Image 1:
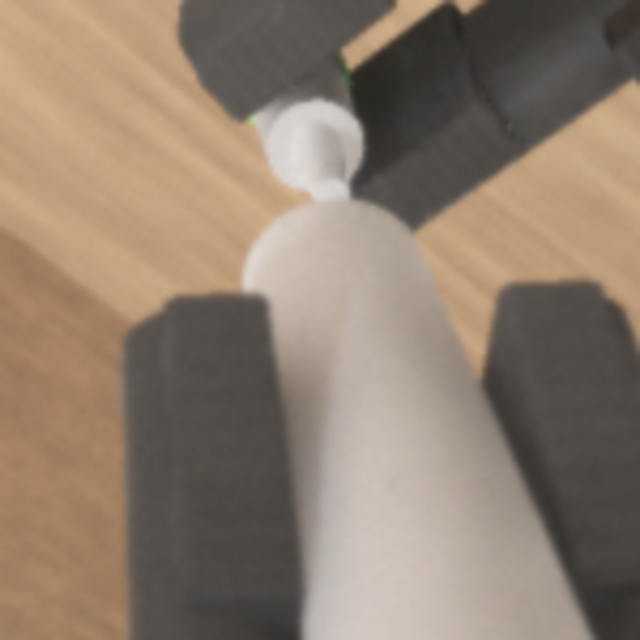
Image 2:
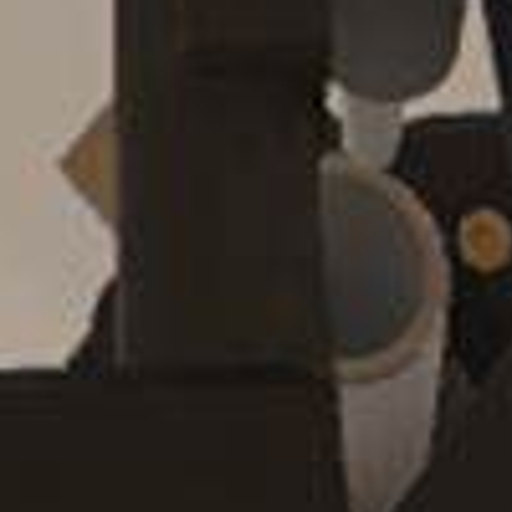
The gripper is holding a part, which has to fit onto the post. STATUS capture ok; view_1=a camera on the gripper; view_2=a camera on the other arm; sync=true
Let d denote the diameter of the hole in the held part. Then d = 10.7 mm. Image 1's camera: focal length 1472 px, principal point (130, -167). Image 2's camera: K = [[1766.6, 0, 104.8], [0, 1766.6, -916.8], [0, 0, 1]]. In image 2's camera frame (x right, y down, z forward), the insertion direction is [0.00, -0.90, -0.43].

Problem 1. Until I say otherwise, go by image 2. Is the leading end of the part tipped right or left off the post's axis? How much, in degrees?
left, 0.3°

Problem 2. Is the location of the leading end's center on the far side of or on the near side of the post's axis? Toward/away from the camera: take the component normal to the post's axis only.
far side

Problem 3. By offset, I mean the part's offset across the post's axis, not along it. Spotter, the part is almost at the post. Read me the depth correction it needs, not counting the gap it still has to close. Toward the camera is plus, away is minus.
+1.4 mm
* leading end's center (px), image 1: (334, 282)
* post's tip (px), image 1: (331, 195)
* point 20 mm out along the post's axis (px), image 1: (377, 328)
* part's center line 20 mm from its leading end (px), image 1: (387, 458)
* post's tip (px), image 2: (368, 144)
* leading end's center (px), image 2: (335, 261)
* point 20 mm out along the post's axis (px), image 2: (348, 359)
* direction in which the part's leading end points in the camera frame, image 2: [-0.01, -0.90, -0.44]
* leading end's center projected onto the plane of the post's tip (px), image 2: (348, 116)
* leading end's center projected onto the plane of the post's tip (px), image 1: (309, 200)
